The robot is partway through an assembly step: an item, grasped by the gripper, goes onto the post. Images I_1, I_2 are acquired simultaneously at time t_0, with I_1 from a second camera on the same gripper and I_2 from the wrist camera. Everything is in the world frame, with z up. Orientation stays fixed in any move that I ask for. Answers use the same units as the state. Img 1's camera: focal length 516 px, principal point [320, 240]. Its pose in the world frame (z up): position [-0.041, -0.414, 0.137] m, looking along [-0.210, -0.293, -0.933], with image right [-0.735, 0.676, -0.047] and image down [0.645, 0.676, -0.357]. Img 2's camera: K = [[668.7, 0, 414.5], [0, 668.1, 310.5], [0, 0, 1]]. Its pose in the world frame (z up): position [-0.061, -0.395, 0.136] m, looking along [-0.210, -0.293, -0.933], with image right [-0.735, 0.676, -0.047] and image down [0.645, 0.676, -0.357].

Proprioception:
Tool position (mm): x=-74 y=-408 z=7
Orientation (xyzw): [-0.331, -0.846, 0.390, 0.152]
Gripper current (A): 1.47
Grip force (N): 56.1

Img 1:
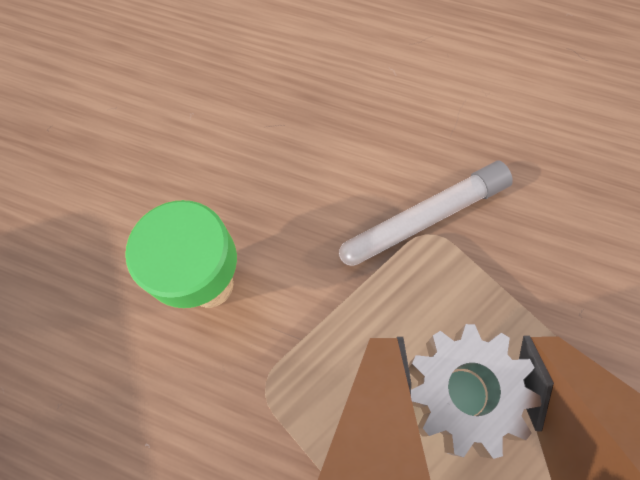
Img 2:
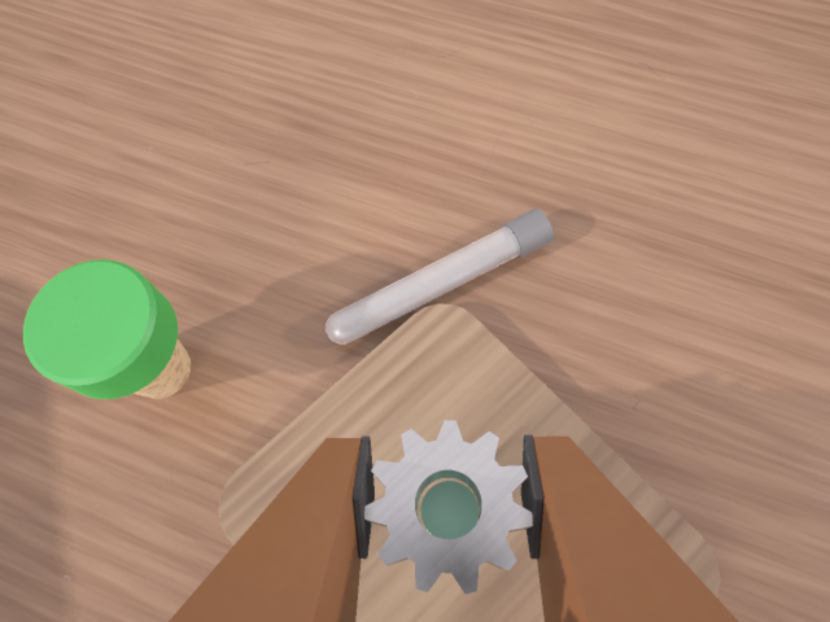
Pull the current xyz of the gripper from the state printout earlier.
x=-74 y=-408 z=7
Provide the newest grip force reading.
56.1 N
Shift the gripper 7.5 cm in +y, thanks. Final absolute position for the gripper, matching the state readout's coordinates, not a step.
x=-74 y=-333 z=7
